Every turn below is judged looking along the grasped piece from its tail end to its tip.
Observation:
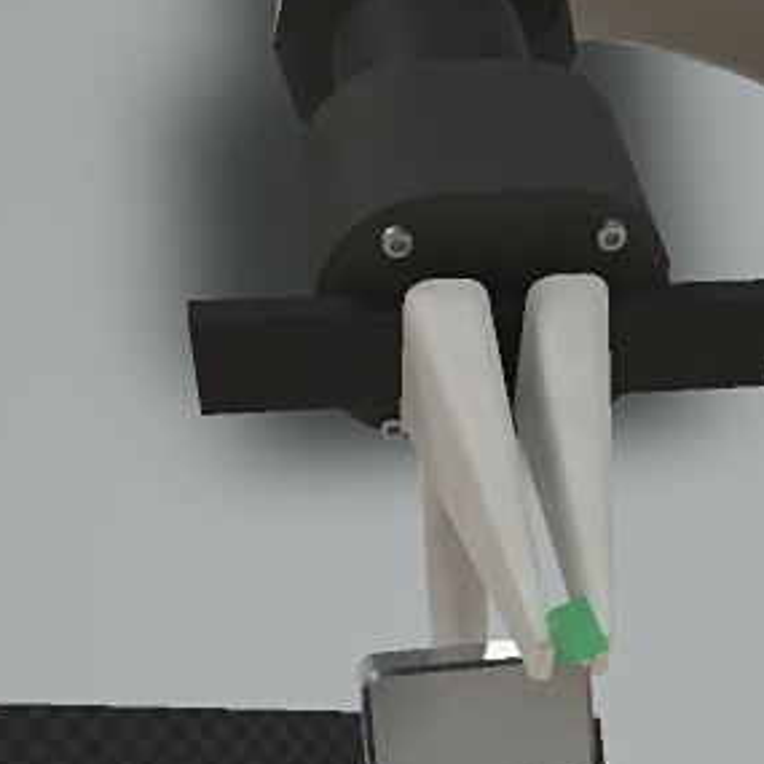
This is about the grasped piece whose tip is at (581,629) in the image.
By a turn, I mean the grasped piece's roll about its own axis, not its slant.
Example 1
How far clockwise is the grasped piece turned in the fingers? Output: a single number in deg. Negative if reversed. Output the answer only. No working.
20
